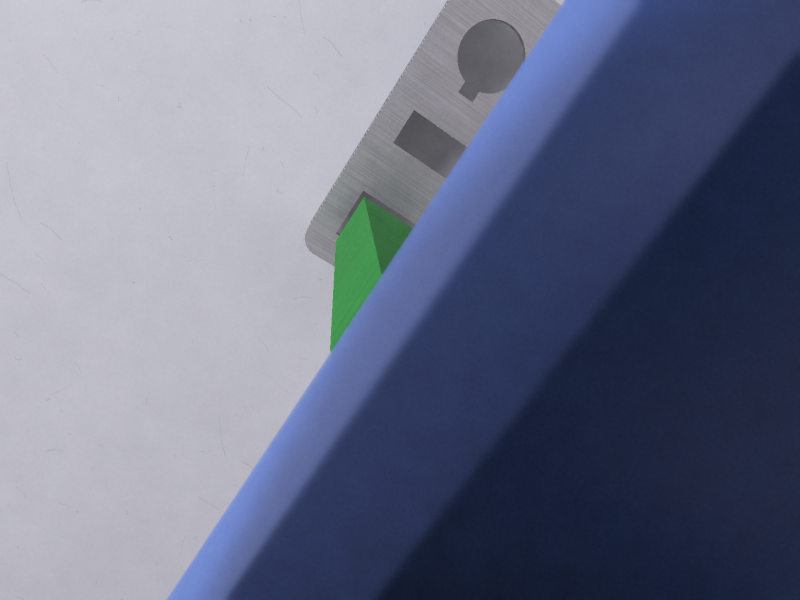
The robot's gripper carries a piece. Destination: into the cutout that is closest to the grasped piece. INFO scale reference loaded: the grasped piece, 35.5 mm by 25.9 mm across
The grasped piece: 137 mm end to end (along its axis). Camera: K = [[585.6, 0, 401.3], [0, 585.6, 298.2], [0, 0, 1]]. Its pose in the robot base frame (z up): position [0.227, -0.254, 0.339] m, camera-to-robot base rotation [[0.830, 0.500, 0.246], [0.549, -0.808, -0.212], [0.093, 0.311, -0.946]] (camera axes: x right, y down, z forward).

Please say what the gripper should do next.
It's lined up and straight, so guide it straight in.

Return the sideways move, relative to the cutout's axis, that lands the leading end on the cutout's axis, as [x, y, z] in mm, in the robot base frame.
[0.2, 0.2, 0.0]

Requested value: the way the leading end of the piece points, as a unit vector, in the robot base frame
[0.00, 0.00, -1.00]

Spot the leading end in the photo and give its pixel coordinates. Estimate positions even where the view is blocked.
[380, 238]

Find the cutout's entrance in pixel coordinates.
[378, 230]

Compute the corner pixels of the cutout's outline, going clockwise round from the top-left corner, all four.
[363, 190], [421, 227], [393, 268], [336, 233]

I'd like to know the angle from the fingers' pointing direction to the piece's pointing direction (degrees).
7°

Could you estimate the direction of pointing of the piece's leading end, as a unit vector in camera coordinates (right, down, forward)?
[-0.09, -0.31, 0.94]

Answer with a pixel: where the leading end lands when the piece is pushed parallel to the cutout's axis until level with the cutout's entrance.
[378, 230]
